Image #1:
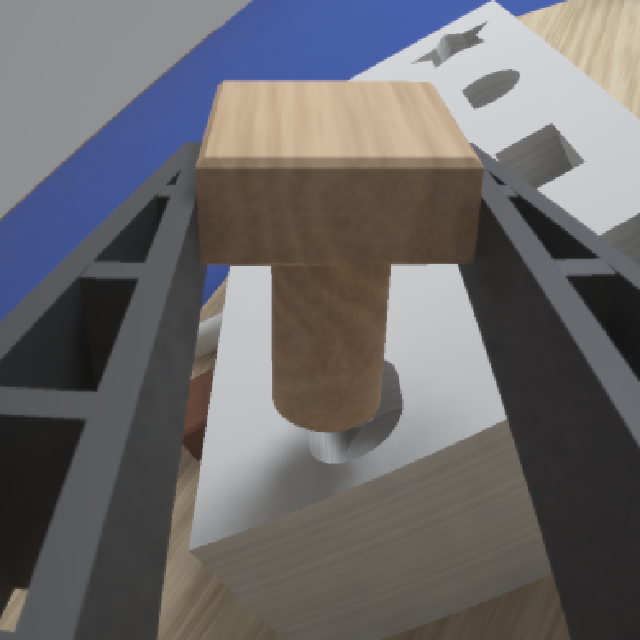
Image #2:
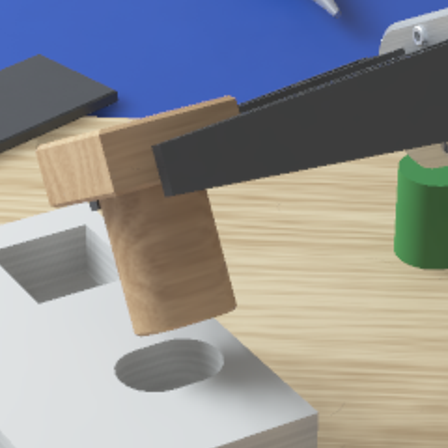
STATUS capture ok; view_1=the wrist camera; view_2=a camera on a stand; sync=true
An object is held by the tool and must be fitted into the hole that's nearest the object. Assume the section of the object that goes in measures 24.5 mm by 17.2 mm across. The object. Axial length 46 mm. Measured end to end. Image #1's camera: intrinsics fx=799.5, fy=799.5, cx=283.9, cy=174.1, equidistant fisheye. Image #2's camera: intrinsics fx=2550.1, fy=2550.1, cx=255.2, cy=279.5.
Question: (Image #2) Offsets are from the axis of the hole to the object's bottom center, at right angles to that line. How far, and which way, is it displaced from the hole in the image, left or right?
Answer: 3.9 mm right

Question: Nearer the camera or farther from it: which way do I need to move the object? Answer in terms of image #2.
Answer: Nearer the camera.

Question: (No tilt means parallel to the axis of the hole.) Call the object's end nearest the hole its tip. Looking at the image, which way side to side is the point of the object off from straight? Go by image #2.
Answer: Right

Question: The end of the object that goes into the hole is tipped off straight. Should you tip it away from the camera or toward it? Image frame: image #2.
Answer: away

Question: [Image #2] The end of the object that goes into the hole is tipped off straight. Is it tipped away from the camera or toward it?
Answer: toward

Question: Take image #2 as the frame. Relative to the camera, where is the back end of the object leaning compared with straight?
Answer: Away from the camera
